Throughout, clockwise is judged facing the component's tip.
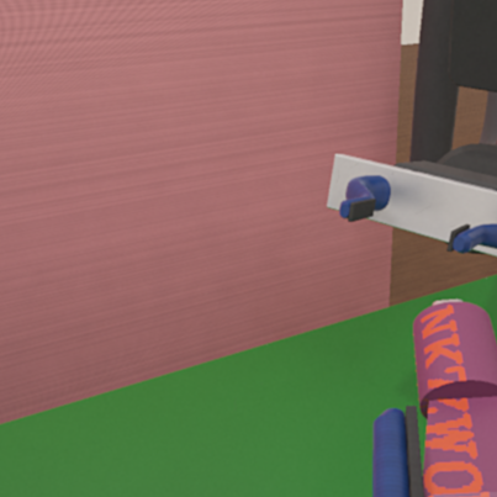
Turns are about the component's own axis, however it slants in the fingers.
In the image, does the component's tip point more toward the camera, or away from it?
Away
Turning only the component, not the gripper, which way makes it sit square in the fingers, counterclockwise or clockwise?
Counterclockwise
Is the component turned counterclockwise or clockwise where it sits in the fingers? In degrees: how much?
Clockwise, 8 deg
